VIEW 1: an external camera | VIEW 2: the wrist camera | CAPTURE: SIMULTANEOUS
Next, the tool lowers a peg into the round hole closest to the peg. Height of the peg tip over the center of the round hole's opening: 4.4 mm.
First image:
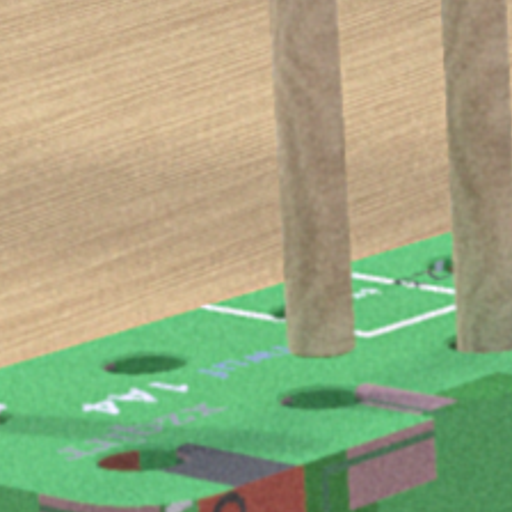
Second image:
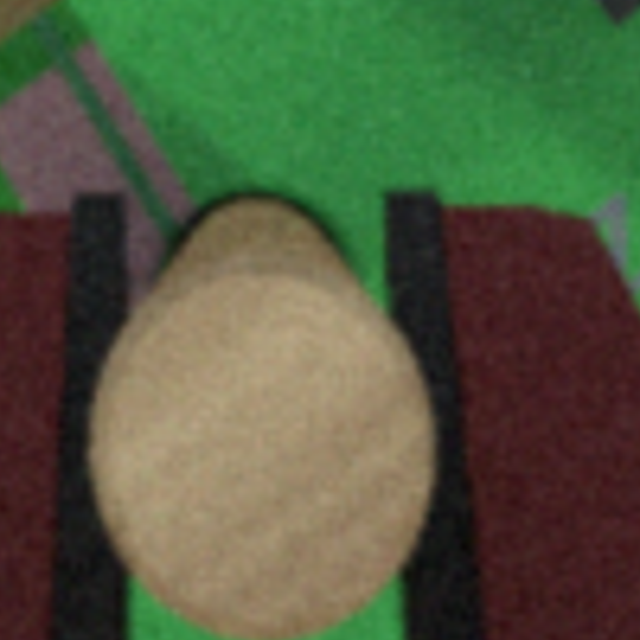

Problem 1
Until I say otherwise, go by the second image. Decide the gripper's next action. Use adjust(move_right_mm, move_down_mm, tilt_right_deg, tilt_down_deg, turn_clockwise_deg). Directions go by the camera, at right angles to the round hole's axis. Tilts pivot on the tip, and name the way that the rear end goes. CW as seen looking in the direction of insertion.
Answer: adjust(0.0, 0.6, 0, 0, 0)

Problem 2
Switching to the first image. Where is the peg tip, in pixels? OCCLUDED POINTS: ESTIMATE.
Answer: x=321, y=350

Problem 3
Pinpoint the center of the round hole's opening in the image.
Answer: x=323, y=396

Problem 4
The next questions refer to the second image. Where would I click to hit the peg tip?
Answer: x=257, y=289

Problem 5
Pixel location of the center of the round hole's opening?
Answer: x=256, y=303

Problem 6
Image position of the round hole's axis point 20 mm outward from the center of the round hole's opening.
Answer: x=258, y=329

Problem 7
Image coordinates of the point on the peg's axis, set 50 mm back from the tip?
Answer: x=259, y=372

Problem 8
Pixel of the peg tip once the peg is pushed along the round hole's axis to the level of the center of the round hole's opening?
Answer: x=257, y=285

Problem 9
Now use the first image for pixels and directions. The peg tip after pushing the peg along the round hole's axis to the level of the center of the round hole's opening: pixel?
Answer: x=324, y=398
